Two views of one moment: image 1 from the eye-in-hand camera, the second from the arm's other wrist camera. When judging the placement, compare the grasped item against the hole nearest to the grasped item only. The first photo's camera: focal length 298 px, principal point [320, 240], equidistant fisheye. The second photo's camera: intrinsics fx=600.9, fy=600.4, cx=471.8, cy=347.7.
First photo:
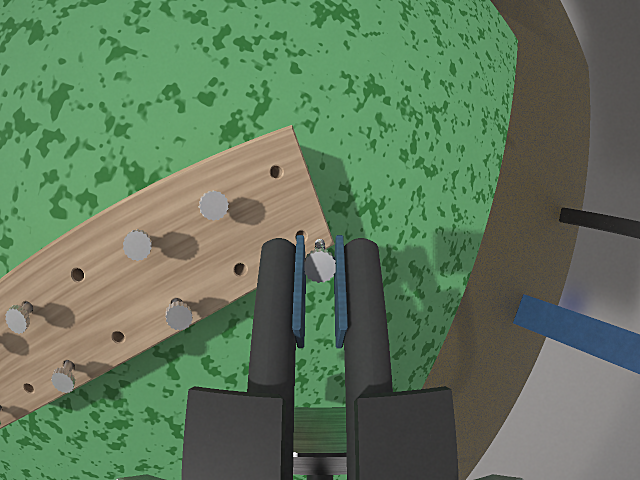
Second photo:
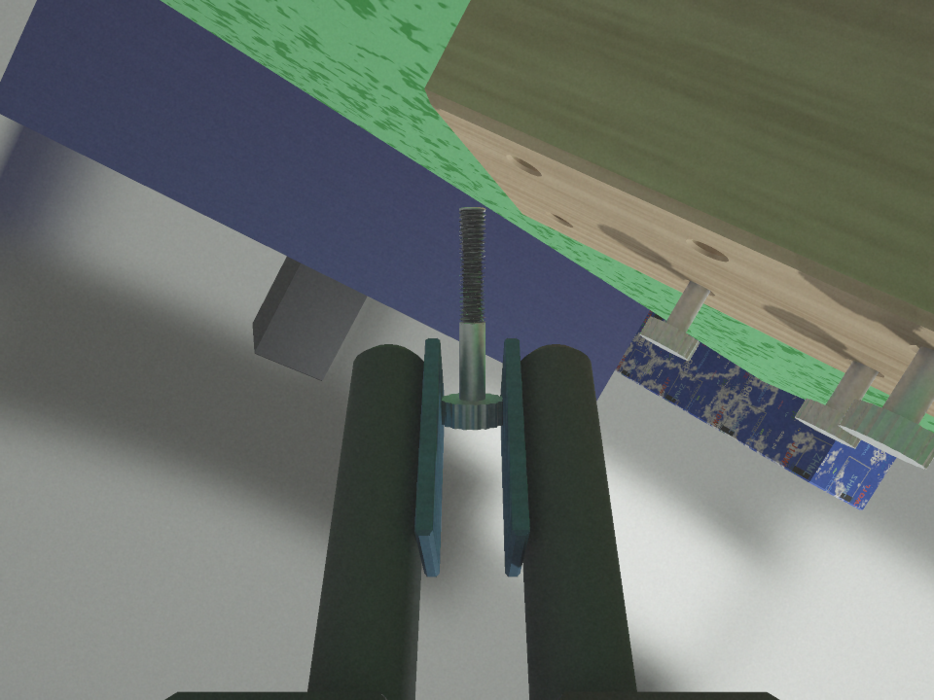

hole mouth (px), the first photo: [301, 236]
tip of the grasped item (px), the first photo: [319, 243]
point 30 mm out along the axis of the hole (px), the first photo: [341, 253]
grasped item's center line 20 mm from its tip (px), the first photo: [319, 257]
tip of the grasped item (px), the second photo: [472, 208]
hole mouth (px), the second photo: [523, 165]
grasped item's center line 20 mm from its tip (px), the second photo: [472, 346]
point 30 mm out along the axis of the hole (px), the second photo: [425, 346]
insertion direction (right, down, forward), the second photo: [0.48, -0.87, -0.09]
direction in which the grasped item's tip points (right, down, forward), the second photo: [0.00, -0.99, -0.12]
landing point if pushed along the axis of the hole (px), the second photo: [503, 151]
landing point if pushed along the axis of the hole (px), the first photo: [309, 239]
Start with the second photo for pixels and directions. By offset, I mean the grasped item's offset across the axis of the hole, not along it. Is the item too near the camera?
Yes
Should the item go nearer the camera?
No
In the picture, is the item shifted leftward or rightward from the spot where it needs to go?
It's shifted leftward.
